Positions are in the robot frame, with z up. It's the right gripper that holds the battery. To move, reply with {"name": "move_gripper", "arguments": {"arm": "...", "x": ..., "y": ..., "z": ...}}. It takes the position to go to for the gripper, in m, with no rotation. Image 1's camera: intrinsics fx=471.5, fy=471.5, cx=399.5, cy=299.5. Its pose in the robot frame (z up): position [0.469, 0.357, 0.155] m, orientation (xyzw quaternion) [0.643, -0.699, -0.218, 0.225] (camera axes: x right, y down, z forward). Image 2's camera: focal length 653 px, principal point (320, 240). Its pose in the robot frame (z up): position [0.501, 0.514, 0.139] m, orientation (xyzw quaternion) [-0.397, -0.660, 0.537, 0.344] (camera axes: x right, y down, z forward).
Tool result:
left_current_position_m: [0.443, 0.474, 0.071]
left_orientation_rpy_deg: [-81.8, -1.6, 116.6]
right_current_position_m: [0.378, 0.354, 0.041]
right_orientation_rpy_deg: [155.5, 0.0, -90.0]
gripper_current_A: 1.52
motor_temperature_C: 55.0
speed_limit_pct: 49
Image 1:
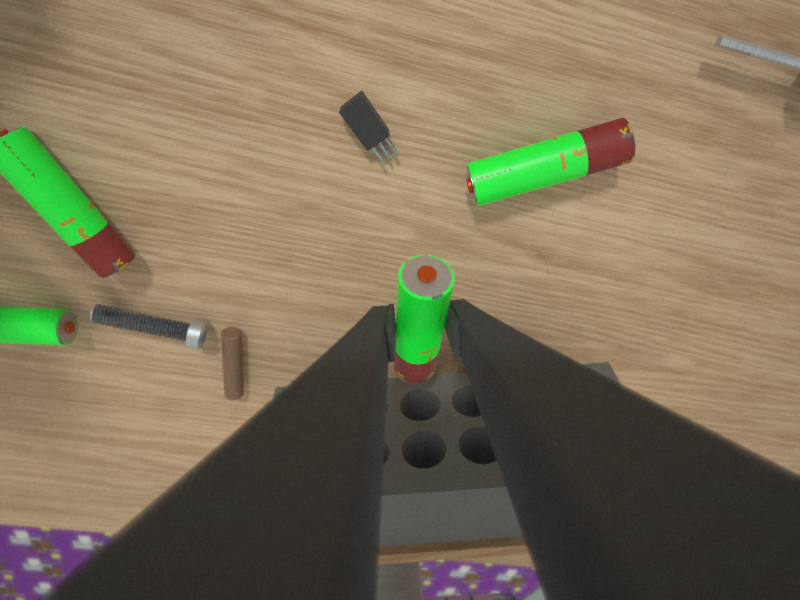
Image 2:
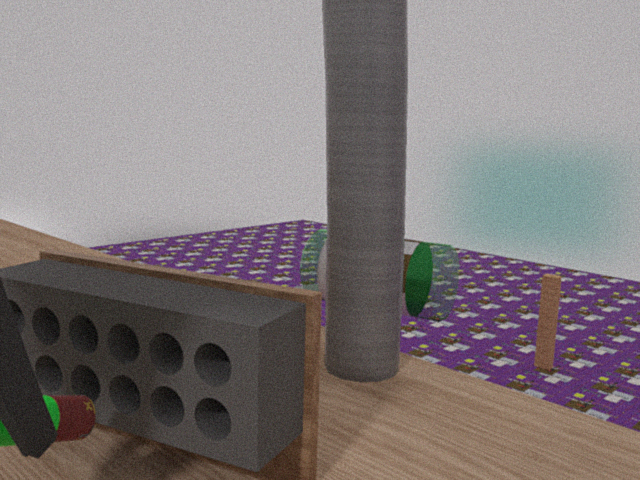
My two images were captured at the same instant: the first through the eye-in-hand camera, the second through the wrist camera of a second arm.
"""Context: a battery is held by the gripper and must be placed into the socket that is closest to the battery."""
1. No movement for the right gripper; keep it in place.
{"name": "move_gripper", "arguments": {"arm": "right", "x": 0.378, "y": 0.354, "z": 0.041}}
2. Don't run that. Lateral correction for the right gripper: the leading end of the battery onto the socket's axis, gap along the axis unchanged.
{"name": "move_gripper", "arguments": {"arm": "right", "x": 0.378, "y": 0.353, "z": 0.041}}
